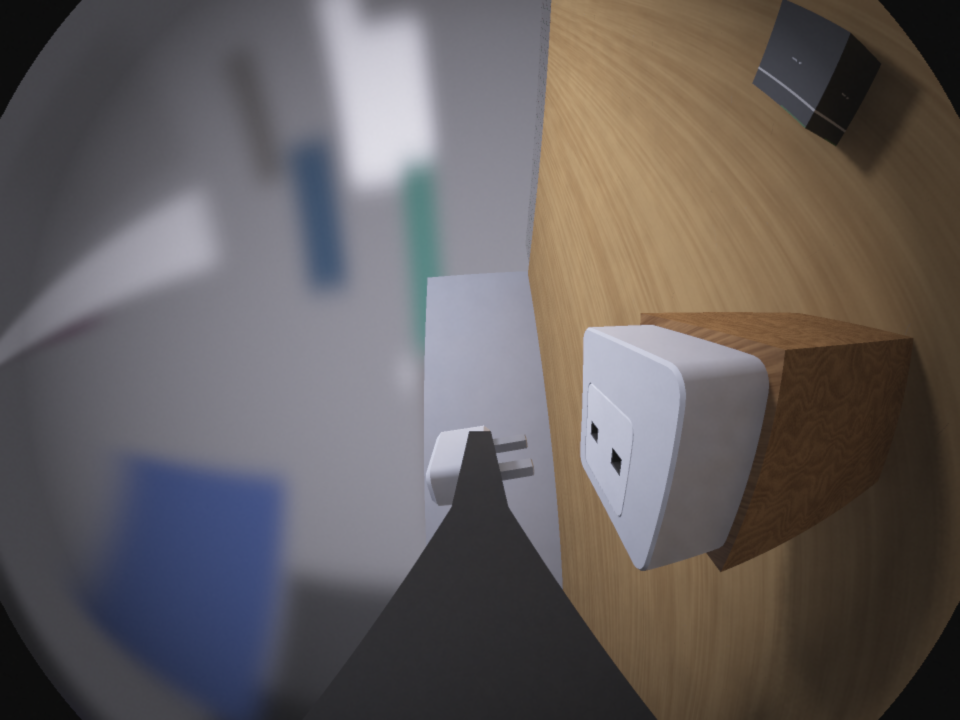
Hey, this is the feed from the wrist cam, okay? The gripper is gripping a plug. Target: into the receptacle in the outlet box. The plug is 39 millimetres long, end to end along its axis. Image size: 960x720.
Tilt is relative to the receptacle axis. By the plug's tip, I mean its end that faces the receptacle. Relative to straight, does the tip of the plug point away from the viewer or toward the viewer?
toward
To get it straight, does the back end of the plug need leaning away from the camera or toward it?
Toward the camera
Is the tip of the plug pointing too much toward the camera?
Yes
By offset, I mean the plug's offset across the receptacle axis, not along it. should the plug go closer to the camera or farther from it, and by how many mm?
closer to the camera, 26.1 mm
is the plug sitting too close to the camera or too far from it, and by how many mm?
too far from the camera, 26.1 mm
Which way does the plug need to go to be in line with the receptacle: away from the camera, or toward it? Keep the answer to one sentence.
It needs to go toward the camera.
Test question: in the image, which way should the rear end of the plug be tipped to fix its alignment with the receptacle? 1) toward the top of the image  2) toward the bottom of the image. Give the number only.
1
